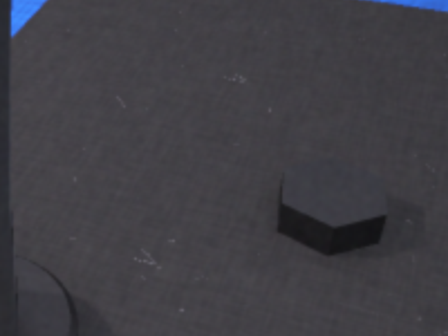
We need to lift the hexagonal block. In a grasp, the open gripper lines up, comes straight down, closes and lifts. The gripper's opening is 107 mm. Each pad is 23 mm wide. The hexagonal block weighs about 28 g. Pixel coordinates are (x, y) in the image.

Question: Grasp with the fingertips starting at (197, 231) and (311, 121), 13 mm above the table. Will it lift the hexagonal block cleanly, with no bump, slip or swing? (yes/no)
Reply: no
